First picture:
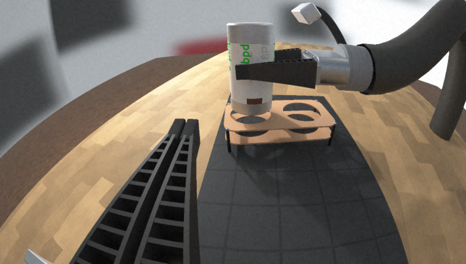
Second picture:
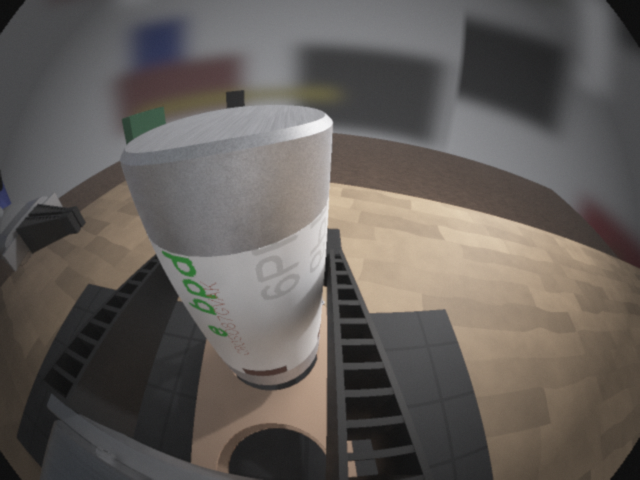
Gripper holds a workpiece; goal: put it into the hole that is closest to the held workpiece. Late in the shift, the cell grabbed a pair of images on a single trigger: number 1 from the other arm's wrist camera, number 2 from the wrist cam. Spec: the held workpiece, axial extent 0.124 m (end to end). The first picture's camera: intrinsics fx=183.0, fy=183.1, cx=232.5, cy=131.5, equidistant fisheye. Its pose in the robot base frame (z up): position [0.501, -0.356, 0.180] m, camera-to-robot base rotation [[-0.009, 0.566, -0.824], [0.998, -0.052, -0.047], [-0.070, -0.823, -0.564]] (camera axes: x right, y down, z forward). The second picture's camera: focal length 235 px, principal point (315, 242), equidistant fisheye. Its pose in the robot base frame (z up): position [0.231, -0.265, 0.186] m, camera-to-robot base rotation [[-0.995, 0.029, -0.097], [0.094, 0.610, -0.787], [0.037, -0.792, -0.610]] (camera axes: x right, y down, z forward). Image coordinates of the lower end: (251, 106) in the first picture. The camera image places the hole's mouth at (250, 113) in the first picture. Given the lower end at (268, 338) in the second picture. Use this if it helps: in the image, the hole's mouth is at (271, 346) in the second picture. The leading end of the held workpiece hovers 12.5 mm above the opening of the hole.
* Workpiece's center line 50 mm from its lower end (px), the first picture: (251, 75)
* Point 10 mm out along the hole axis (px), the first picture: (250, 107)
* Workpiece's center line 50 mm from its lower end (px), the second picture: (254, 289)
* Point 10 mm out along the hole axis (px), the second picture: (269, 339)
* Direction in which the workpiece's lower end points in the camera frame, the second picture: [-0.02, 0.77, 0.63]
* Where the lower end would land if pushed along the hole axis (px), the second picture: (271, 347)
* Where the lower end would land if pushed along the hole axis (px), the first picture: (251, 113)
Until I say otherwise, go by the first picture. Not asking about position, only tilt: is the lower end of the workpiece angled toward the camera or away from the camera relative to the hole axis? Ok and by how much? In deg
Away, 1 deg
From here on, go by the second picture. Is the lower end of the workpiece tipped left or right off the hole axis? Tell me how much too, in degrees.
Right, 1 deg
